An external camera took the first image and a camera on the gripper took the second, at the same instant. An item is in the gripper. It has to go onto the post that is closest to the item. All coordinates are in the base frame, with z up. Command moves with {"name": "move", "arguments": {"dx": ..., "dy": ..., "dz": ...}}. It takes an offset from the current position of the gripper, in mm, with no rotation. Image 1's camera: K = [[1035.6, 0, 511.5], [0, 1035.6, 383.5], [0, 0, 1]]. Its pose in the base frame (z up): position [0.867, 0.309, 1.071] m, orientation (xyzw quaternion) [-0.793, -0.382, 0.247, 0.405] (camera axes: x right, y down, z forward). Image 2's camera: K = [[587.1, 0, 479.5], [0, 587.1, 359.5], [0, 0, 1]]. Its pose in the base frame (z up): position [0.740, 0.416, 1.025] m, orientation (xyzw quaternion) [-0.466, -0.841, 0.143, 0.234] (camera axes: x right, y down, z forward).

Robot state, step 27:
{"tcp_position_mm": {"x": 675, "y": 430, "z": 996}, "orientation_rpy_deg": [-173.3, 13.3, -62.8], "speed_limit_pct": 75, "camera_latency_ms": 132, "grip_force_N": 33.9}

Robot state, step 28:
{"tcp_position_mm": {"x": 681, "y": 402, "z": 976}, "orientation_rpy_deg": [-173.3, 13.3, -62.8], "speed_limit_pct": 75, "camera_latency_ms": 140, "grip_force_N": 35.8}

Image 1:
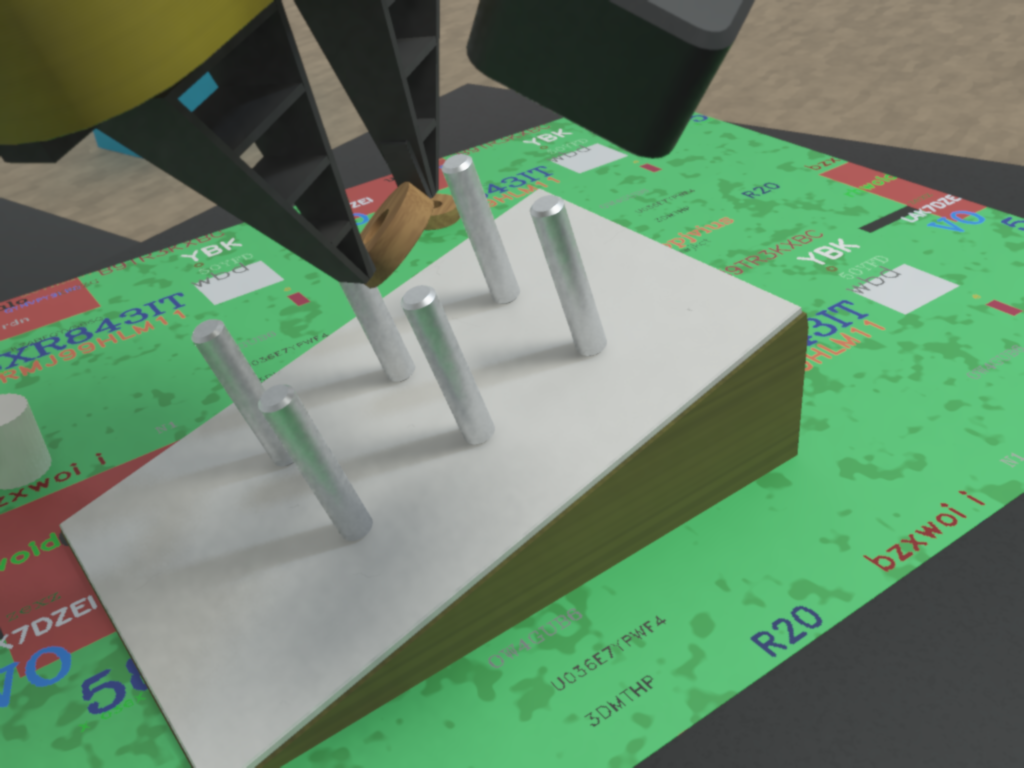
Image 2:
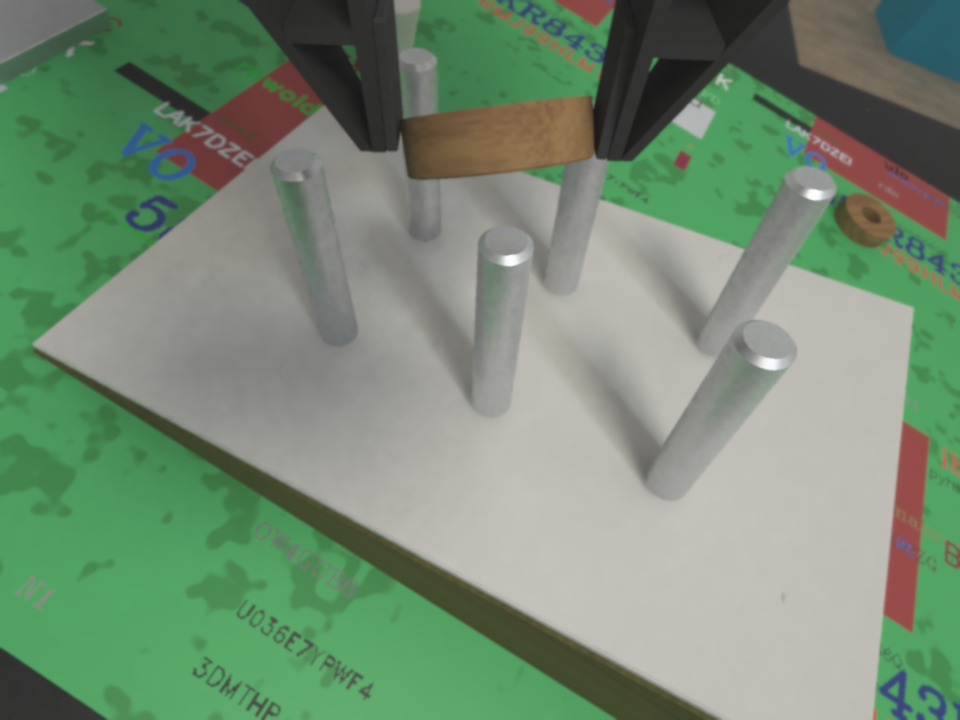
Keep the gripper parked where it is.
{"name": "move", "arguments": {"dx": 0, "dy": 0, "dz": 0}}
